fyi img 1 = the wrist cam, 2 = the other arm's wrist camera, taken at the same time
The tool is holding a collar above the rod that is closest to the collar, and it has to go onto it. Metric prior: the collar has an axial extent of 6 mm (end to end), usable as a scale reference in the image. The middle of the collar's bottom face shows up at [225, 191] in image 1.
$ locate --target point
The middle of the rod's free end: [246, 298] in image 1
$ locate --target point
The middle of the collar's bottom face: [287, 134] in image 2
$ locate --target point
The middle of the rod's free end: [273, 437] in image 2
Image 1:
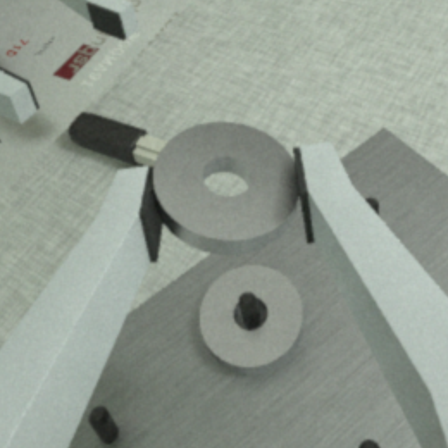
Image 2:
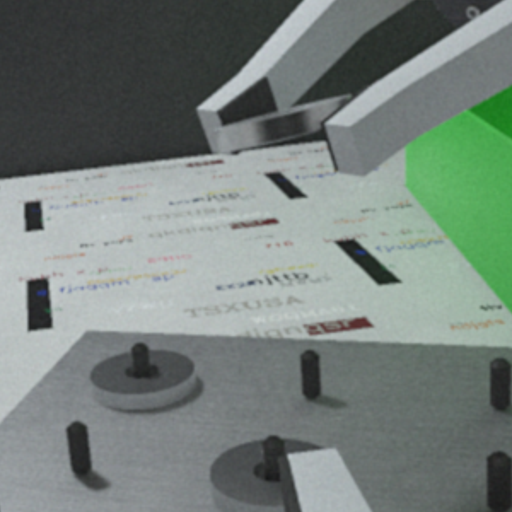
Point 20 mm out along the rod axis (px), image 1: [238, 265]
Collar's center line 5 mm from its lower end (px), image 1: [226, 177]
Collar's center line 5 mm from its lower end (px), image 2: [283, 115]
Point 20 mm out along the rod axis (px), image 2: [268, 367]
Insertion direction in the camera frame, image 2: [0.10, 0.95, 0.29]
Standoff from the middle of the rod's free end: 77.4 mm
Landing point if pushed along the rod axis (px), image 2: [302, 413]
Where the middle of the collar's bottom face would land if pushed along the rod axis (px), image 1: [262, 343]

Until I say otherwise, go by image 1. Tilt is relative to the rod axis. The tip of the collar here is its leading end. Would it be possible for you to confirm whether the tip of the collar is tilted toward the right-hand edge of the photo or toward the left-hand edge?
It is tilted toward the left-hand edge.

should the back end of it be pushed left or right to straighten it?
left

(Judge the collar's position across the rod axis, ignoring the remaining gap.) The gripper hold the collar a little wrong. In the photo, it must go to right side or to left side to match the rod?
Left side

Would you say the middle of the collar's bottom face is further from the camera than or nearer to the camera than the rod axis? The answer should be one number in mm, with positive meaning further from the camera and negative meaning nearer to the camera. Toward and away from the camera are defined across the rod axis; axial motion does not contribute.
-15.7

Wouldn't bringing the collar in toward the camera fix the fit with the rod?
No

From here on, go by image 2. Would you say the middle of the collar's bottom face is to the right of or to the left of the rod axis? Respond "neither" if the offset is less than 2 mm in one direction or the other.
Right

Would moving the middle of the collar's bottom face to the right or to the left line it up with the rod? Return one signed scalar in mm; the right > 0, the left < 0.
-8.2

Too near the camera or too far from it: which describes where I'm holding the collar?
Too far from it.

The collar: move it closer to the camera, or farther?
Closer
